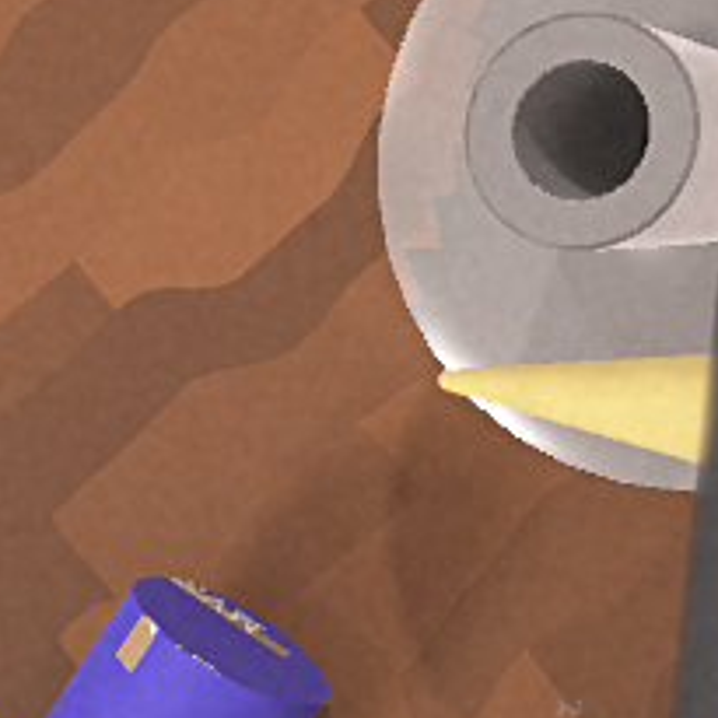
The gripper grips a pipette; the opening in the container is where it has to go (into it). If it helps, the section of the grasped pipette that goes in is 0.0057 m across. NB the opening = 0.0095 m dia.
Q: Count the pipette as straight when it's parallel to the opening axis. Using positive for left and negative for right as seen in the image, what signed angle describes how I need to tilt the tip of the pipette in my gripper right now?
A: -33°

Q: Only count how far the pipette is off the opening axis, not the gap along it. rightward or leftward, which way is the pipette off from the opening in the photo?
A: leftward

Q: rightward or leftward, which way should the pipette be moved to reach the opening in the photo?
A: rightward

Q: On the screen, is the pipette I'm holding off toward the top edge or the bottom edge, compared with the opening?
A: bottom

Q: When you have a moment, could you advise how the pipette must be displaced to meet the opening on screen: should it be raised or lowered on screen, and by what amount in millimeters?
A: Raised, 14.8 mm

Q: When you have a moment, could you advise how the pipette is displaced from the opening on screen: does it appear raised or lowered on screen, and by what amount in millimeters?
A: Lowered, 14.8 mm
